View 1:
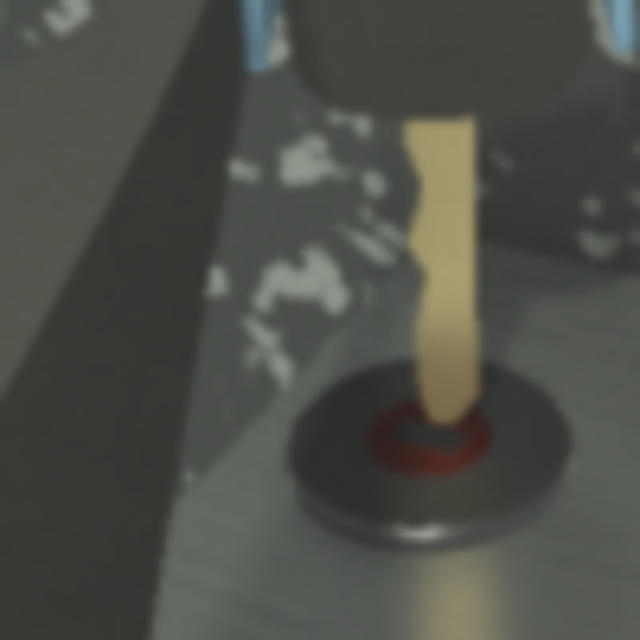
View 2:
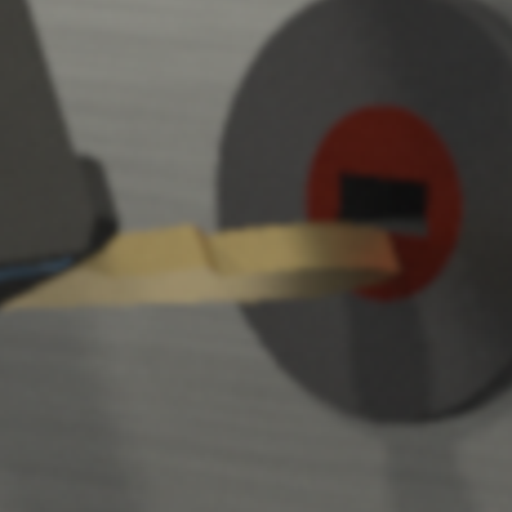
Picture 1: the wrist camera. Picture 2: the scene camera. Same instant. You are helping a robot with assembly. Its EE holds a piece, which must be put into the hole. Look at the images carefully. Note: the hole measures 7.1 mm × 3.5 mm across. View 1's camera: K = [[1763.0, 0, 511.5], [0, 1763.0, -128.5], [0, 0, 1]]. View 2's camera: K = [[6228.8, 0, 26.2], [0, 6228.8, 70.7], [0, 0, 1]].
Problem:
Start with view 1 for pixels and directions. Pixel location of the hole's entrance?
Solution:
[429, 436]
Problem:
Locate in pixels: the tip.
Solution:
[442, 414]
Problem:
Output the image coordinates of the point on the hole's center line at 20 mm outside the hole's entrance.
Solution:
[423, 255]
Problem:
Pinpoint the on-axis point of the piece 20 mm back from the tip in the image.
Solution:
[440, 240]
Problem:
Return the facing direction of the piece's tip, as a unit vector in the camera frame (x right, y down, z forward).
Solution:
[-0.01, 0.93, 0.36]
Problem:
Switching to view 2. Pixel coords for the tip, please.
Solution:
[381, 257]
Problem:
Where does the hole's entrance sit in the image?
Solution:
[383, 202]
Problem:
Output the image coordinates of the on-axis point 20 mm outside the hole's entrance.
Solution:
[179, 218]
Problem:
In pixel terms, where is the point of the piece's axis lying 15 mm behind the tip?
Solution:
[223, 261]
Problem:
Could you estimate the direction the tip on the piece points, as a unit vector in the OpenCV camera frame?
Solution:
[0.68, 0.00, 0.74]
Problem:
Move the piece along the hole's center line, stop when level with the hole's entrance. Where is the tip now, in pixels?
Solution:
[383, 257]
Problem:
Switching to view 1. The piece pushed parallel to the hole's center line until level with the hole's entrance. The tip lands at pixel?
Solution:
[442, 416]
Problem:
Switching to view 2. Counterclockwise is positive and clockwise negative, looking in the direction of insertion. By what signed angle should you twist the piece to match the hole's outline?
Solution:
-27.1°
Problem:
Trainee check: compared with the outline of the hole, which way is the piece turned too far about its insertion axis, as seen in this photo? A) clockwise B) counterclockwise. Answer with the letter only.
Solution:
B
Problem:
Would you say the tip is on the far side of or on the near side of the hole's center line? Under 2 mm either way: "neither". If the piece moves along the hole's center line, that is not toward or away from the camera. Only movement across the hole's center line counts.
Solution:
neither
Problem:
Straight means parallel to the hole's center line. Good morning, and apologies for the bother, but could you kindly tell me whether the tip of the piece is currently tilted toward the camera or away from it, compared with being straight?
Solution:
Toward
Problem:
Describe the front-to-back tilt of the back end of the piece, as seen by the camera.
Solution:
Leaning away from the camera
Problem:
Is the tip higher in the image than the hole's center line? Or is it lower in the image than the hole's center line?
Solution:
Lower
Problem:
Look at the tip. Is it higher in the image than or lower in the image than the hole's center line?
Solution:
Lower
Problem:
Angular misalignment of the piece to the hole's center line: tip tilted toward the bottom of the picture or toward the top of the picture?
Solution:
Down
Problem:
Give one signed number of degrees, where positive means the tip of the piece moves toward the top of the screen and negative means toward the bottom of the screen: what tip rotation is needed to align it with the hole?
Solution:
2.1
